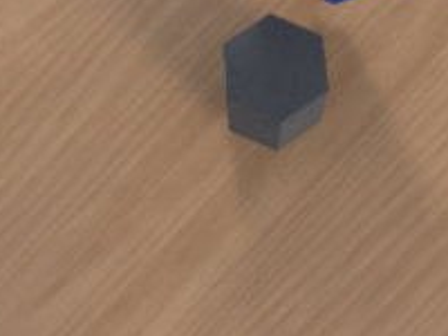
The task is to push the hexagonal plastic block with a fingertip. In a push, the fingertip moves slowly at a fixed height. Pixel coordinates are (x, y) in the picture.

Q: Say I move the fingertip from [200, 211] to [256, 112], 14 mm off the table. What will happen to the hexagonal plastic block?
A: It slides along with almost no turn.
